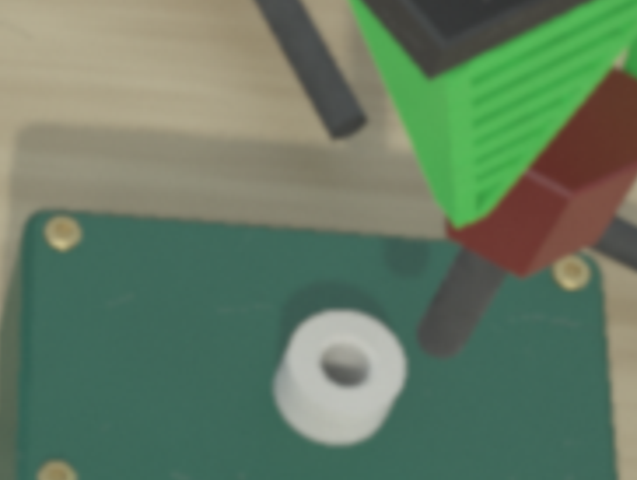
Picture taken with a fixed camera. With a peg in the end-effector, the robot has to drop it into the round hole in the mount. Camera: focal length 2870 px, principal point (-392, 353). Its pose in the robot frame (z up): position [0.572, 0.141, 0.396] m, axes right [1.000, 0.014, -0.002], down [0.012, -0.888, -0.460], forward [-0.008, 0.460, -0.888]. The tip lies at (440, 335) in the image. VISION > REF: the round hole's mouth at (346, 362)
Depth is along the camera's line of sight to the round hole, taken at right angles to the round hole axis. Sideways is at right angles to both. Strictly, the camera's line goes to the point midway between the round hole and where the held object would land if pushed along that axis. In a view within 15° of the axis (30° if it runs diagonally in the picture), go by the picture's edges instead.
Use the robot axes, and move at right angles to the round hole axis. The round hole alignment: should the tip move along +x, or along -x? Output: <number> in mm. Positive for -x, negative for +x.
9.0

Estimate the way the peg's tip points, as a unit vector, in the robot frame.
[0.04, 0.09, -0.99]

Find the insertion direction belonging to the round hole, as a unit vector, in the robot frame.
[0.00, 0.00, -1.00]

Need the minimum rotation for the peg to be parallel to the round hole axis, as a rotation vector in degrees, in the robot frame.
[-5, 3, 0]

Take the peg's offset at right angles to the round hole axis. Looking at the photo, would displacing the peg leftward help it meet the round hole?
Yes

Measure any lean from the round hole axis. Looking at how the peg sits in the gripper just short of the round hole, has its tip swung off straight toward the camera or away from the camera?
Its tip has swung 6° away from the camera.

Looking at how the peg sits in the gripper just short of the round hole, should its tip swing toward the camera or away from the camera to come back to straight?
Its tip should swing 6° toward the camera.

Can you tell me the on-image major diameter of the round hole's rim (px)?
52

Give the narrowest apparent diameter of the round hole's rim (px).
43

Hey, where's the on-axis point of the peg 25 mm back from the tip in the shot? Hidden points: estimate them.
(484, 259)

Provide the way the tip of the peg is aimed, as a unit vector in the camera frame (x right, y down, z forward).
[0.05, 0.38, 0.93]

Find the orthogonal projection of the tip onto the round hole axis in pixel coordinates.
(370, 313)

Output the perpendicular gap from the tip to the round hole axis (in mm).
9.6
